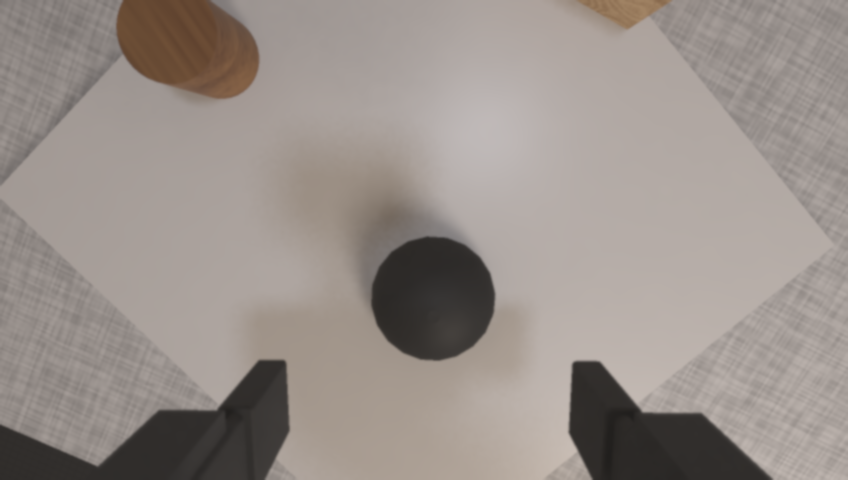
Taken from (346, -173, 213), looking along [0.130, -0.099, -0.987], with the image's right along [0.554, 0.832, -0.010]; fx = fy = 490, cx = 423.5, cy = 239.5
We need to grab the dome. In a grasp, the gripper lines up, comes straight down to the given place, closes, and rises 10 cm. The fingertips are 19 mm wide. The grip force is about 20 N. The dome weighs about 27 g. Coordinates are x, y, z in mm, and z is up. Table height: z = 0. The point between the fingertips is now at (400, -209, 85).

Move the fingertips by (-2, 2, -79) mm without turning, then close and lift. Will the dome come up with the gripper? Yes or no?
Yes

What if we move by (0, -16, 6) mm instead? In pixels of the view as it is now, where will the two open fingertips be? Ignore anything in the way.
(233, 439) and (523, 440)

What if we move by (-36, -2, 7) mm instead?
(192, 303) and (498, 304)

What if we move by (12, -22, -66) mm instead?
(307, 371) and (494, 372)
